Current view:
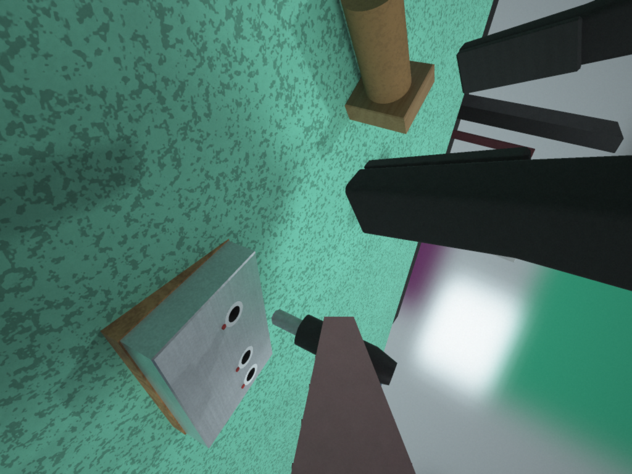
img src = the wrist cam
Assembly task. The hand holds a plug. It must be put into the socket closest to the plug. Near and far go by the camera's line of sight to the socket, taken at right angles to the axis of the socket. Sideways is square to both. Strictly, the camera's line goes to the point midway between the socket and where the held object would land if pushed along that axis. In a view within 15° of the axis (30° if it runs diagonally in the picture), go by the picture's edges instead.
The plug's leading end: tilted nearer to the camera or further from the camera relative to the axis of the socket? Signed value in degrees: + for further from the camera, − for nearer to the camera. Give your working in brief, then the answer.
If it were straight, the plug would be seen about 68° from end-on
It's seen about 70° from end-on
Its rear end leans 70 - 68 = 2° further from the camera, so its leading end points nearer to the camera
Final answer: -2
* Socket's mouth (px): (234, 314)
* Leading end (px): (274, 315)
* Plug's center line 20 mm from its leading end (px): (326, 341)
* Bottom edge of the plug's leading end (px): (271, 320)
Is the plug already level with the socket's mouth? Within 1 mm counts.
No
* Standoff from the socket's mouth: 15.4 mm
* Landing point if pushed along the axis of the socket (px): (238, 299)
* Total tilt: 2 degrees
